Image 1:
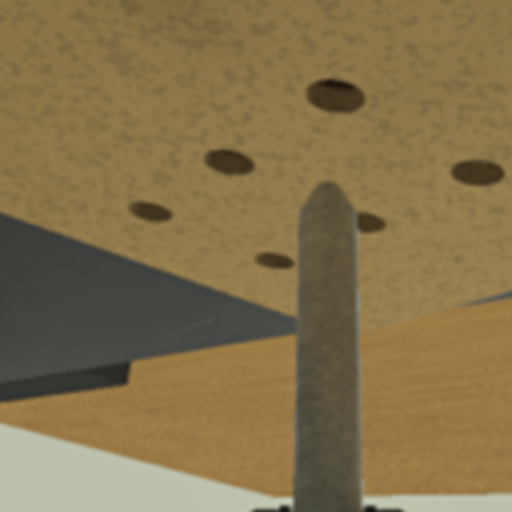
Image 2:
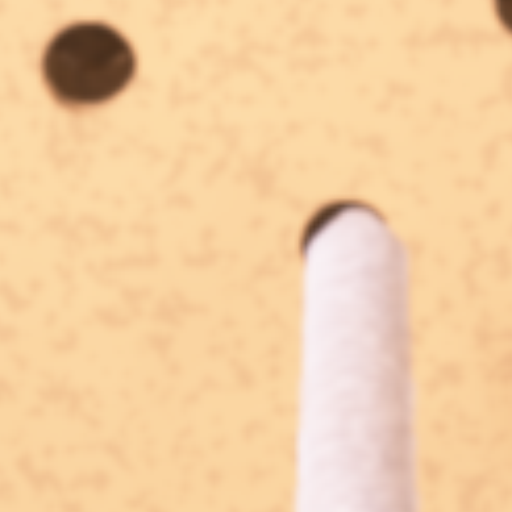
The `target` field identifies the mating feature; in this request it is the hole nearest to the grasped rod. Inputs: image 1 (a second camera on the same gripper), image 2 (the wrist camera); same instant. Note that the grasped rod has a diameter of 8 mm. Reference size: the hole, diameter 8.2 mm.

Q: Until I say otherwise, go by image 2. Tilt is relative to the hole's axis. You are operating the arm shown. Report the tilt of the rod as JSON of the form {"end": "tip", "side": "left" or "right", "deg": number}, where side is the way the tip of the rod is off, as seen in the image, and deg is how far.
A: {"end": "tip", "side": "right", "deg": 11}
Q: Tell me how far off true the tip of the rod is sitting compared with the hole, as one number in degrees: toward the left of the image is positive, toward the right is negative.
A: -11°
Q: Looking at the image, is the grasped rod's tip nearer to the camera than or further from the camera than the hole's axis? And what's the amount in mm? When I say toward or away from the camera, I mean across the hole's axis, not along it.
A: nearer, 4.8 mm
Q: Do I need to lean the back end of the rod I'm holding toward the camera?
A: Yes.
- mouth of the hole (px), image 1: (335, 96)
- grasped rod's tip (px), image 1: (327, 190)
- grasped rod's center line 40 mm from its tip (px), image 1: (327, 453)
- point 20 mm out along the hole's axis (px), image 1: (317, 235)
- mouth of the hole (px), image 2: (346, 243)
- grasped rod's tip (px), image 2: (357, 228)
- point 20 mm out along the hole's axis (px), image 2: (375, 324)
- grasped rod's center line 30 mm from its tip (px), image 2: (357, 472)
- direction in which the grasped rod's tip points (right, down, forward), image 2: [0.00, -0.65, 0.76]
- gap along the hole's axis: 11.2 mm
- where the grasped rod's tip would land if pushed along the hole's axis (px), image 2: (342, 189)
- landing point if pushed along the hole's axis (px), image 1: (337, 117)
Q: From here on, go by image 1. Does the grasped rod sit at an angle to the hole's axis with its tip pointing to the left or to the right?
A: left
